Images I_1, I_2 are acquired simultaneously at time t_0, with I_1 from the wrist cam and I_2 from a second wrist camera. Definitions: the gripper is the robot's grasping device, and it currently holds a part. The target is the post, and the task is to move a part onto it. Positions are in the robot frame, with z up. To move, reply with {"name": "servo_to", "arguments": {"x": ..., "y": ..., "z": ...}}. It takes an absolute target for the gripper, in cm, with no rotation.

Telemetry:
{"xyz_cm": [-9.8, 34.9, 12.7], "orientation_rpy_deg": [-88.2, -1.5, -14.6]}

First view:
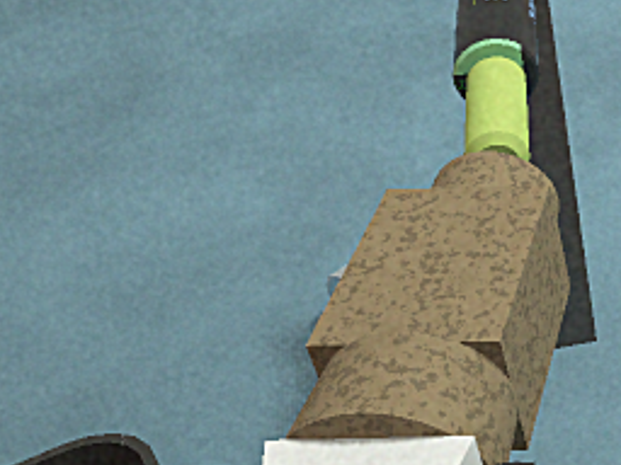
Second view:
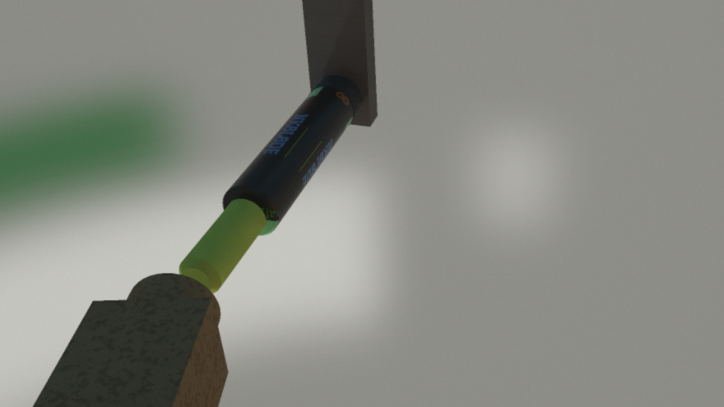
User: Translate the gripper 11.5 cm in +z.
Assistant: {"name": "servo_to", "arguments": {"x": -9.8, "y": 34.9, "z": 24.2}}
